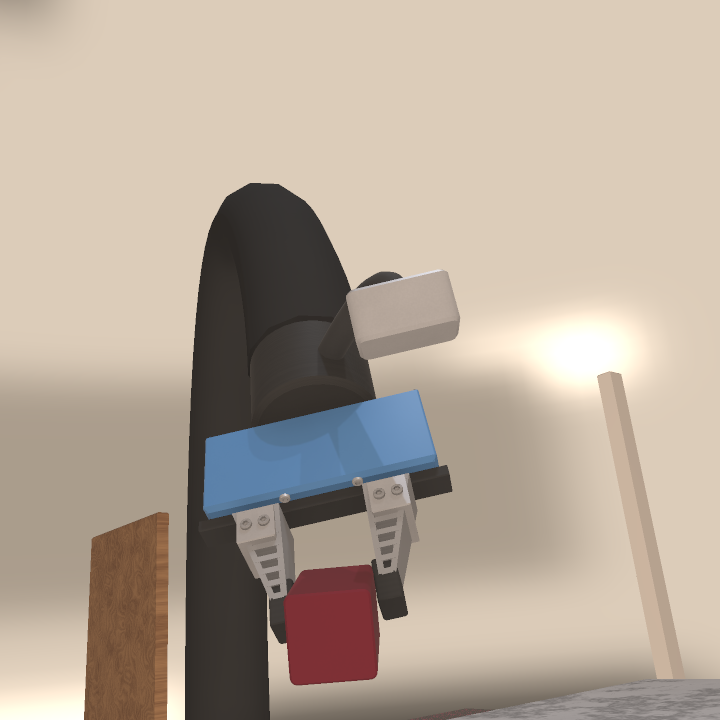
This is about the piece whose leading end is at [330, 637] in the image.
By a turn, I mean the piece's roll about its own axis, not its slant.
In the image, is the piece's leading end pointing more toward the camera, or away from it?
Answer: toward
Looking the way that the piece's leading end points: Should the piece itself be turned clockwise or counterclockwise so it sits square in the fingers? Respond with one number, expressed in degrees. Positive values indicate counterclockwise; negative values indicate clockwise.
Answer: -8
